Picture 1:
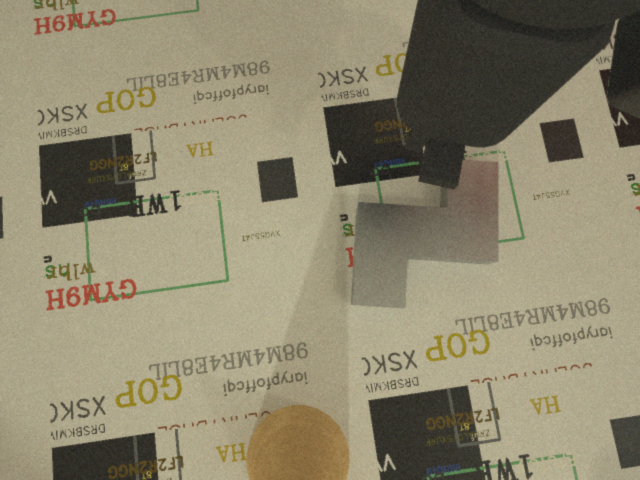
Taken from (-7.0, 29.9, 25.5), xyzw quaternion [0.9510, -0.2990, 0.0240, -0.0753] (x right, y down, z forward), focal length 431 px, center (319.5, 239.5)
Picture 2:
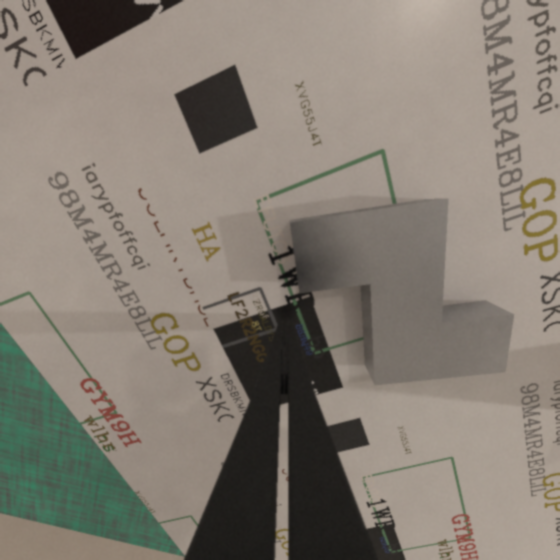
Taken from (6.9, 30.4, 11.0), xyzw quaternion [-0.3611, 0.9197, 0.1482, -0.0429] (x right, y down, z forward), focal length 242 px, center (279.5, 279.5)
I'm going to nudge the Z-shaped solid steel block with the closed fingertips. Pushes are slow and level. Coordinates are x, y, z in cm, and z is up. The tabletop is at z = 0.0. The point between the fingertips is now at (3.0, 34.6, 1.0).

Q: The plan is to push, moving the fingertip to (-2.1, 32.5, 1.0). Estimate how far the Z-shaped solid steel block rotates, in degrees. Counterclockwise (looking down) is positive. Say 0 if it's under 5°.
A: 15

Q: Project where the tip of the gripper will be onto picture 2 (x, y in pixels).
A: (393, 369)

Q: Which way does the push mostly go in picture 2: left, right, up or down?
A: right

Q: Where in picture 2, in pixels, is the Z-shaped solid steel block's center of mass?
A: (398, 297)

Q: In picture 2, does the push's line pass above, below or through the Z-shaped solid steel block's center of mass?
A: Below it
